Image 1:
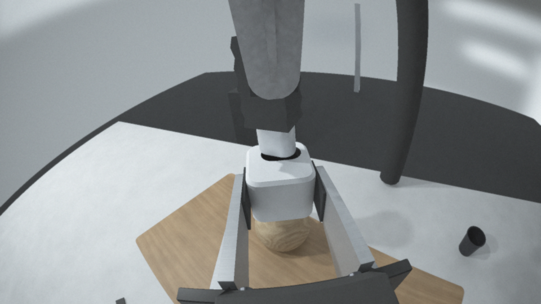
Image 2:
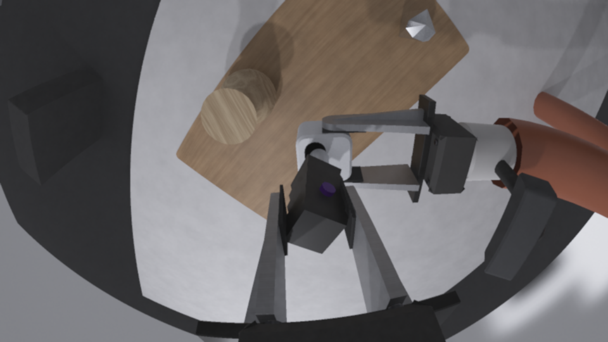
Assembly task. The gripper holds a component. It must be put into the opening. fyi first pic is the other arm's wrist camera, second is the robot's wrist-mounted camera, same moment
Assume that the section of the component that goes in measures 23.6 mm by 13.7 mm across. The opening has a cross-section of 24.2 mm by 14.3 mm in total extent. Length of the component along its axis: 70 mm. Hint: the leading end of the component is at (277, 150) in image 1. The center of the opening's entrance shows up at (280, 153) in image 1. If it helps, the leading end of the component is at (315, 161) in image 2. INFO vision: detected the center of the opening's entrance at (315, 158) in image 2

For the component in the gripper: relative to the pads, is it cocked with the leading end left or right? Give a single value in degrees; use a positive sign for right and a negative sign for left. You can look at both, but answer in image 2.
7
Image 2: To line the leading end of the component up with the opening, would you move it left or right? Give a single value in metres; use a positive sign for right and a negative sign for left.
-0.0001
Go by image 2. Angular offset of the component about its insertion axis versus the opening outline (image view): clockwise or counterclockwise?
clockwise
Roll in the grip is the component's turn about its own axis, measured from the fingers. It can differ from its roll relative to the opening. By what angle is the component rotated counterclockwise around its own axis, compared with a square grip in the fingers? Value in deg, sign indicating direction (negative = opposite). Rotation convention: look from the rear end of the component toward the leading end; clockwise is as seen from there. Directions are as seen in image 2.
-29
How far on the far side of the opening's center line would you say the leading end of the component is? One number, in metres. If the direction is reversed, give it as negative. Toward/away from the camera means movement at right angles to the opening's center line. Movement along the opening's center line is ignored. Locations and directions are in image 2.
0.0020
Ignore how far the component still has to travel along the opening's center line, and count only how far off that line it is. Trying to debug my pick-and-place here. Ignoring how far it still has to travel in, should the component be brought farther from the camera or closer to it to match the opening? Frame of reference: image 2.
Closer
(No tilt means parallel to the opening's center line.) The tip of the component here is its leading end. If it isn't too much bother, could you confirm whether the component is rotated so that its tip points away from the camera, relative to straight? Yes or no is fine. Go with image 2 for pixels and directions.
No
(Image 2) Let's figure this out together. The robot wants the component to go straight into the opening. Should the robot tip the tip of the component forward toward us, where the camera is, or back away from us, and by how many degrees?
Back away from us, 2 degrees.
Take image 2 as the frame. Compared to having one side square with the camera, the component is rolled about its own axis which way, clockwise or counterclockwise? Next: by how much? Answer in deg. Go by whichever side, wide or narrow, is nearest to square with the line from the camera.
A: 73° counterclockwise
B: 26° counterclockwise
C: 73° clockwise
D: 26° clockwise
D
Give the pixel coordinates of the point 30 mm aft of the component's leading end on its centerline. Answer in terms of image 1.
(272, 105)
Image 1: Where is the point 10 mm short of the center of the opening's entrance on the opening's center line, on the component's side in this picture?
(280, 139)
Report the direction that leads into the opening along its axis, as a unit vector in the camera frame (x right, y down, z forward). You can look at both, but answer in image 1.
[0.07, 0.83, 0.56]
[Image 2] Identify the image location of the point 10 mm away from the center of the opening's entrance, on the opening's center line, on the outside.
(315, 164)
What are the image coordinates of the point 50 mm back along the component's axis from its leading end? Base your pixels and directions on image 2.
(314, 207)
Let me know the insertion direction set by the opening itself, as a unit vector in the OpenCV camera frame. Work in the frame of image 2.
[0.03, -0.50, 0.86]
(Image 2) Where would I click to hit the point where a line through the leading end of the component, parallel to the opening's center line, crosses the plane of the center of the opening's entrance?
(315, 160)
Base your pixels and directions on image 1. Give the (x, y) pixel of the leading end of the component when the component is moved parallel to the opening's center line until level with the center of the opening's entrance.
(277, 153)
